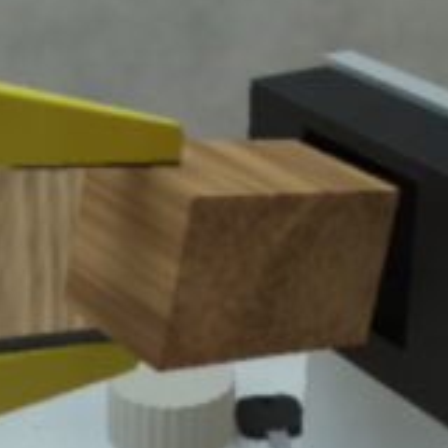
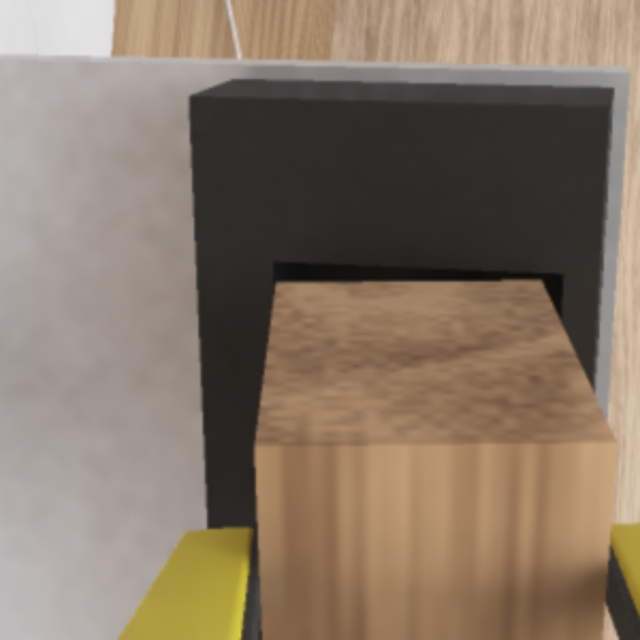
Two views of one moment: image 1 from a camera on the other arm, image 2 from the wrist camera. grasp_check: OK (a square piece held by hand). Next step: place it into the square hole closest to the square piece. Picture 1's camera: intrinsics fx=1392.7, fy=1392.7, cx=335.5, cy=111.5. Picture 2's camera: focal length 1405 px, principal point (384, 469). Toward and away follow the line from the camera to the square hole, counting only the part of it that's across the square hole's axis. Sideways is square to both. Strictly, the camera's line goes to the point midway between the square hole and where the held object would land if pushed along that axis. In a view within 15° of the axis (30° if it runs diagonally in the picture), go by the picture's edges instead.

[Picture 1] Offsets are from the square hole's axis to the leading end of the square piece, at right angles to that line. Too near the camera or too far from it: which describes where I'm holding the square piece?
Too far from it.
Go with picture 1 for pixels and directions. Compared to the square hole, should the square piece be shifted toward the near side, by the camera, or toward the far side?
Toward the near side, 1.8 mm.
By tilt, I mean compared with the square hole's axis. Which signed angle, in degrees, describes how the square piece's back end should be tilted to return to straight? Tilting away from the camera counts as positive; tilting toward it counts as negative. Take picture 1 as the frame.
+8°
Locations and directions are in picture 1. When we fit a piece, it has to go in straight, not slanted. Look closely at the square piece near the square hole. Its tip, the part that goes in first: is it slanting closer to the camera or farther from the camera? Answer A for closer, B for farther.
B
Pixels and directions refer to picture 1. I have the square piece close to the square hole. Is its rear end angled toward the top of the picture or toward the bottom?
Top
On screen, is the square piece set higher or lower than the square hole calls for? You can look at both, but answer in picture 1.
higher
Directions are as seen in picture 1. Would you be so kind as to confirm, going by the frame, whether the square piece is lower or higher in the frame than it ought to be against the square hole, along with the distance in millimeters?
Higher, 0.9 mm
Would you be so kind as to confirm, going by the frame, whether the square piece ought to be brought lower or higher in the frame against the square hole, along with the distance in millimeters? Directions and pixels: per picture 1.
Lower, 0.9 mm
